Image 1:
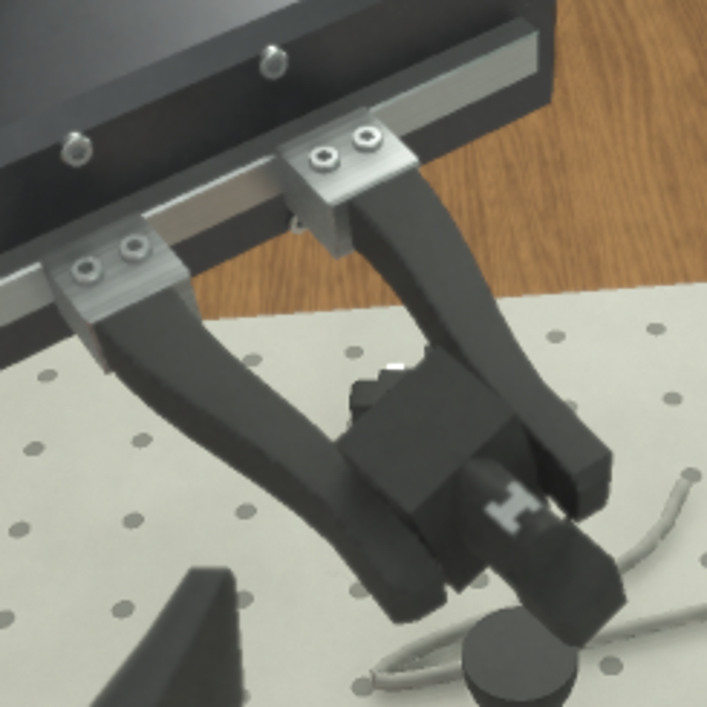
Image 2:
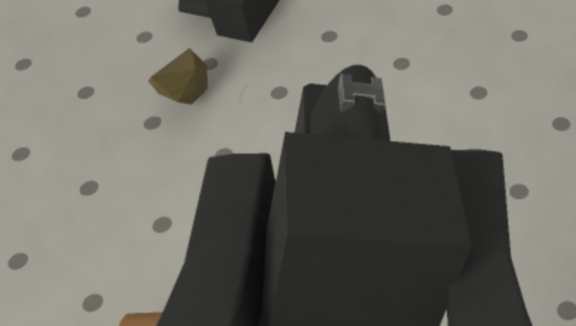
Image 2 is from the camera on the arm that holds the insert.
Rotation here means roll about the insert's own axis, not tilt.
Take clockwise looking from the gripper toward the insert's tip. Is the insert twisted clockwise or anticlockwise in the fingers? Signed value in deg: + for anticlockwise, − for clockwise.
-15

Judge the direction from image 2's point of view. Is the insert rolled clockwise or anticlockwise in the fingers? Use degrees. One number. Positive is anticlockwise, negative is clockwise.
-15

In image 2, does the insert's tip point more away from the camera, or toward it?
away

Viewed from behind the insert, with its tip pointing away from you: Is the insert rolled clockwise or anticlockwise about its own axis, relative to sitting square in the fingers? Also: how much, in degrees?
clockwise, 15°
